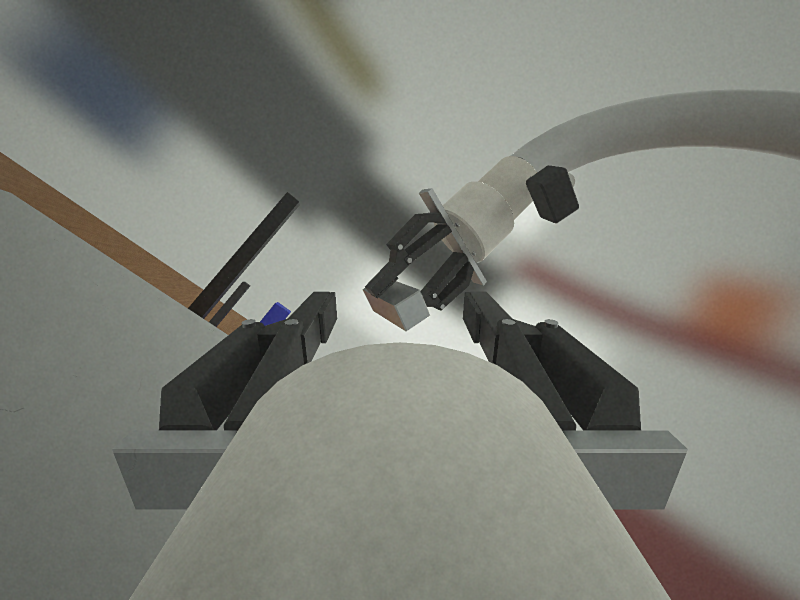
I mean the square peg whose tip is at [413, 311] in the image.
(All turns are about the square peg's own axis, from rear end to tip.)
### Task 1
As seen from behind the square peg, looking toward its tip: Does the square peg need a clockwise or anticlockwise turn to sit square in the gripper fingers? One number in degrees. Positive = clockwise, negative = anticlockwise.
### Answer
+13
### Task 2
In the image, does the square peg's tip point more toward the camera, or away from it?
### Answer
Toward
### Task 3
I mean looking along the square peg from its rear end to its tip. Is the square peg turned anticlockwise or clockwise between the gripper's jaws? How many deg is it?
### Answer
13° anticlockwise
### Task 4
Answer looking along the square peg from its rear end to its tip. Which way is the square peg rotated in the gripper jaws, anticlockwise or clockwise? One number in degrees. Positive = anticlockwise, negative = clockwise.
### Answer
+13
